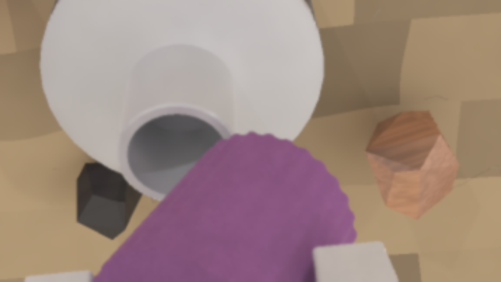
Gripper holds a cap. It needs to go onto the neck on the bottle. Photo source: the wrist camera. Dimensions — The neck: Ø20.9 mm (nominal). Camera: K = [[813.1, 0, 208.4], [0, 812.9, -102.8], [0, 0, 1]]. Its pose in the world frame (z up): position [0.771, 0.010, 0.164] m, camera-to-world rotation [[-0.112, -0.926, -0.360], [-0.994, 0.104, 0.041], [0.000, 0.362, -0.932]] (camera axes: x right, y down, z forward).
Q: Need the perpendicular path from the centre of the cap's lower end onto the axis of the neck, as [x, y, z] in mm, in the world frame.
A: [6.8, 15.0, 0.0]
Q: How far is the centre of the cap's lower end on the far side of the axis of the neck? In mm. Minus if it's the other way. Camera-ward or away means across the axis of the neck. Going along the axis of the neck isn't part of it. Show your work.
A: Leading end at (271, 212), neck at (177, 155)
Gap along the axis ≈ 7.7 mm
Pushed straight on, it lands at (268, 179)
Its miss has a component of 26.0 px away from the camera
Scale that way ≈ 4.74 px/mm
Offset = 26.0 / 4.74 = 5.5 mm
Answer: 5.5
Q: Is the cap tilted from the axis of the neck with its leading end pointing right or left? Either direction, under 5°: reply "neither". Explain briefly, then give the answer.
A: Leading end at (271, 212)
10 mm back along its center line: (246, 249)
If it were straight, that would be at (276, 259)
The difference has a component of 29.5 px left
At about 6.57 px/mm, that's 29.5 / 6.57 = 4.5 mm
Its tail end leans asin(4.5 / 10) = 27° that way, so its leading end points right
Answer: Right
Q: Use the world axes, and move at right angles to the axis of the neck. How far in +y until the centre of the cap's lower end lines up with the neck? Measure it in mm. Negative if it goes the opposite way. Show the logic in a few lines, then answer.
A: Move right ≈ -15.5 mm, along [-0.09, -1.00, 0.00]
Move away from the camera ≈ -5.5 mm, along [-1.00, 0.09, 0.00]
y: -15.5 × -1.0 + -5.5 × 0.09 = 15.0 mm
Answer: 15.0
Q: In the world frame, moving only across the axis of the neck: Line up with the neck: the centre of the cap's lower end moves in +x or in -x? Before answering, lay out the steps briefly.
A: Move right ≈ -15.5 mm, along [-0.09, -1.00, 0.00]
Move away from the camera ≈ -5.5 mm, along [-1.00, 0.09, 0.00]
x: -15.5 × -0.09 + -5.5 × -1.0 = 6.9 mm
Answer: +x
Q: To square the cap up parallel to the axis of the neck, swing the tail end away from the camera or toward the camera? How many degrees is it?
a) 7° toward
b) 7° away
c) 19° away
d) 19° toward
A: b
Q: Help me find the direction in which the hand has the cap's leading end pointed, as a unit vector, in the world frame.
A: [-0.15, -0.44, -0.89]
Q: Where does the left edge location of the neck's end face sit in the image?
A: (118, 157)
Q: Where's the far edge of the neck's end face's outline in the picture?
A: (179, 202)
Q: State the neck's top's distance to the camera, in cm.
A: 14.5 cm
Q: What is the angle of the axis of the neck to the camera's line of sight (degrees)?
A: 39
